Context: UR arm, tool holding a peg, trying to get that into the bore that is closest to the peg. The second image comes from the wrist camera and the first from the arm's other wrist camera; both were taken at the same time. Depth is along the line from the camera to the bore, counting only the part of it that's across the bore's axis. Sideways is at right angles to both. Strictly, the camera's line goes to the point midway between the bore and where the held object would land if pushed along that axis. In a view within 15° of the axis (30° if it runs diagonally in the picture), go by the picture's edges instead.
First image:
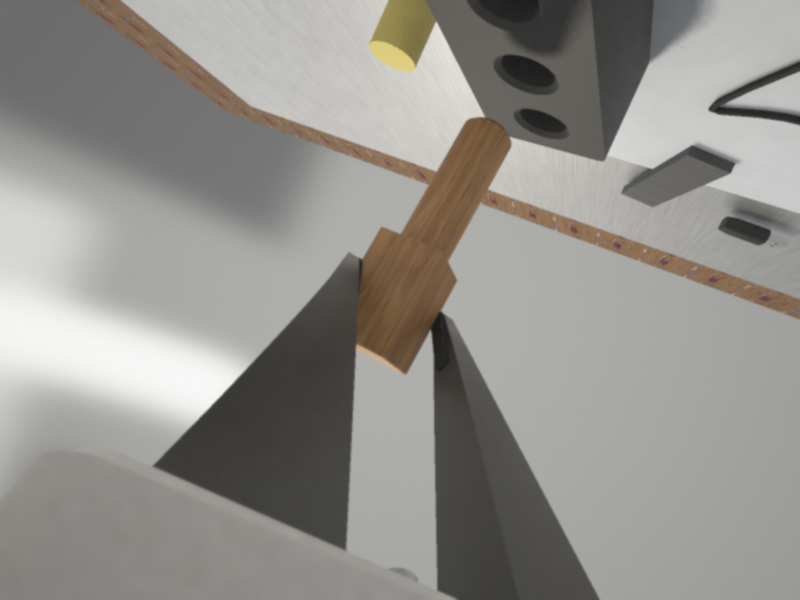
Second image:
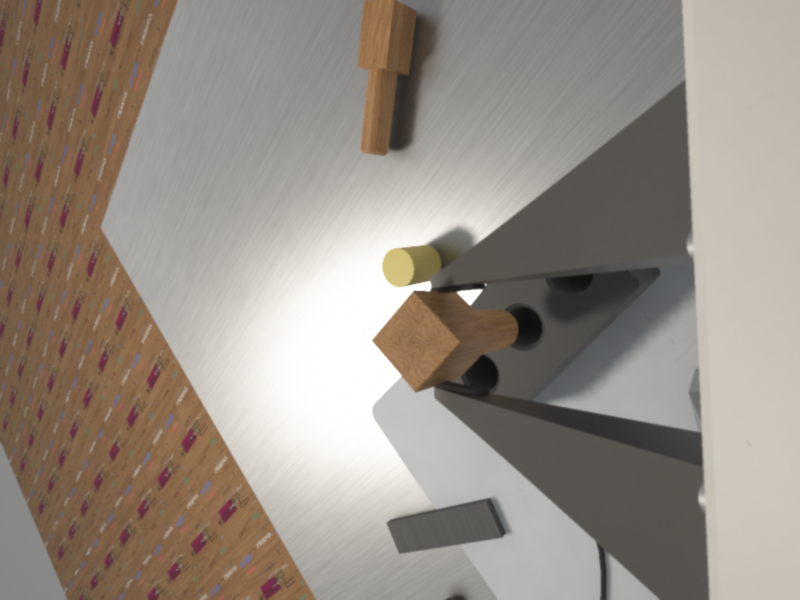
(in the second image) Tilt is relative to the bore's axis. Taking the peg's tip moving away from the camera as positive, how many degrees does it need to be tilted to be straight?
-11°
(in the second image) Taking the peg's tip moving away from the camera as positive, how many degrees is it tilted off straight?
11°
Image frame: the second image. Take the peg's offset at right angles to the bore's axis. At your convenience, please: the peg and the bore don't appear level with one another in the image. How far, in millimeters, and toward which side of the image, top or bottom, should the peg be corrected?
Toward the bottom, 3.2 mm
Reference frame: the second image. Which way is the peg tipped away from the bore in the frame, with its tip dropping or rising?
dropping
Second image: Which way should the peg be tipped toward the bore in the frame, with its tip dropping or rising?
rising
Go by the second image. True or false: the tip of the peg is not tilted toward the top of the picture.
True
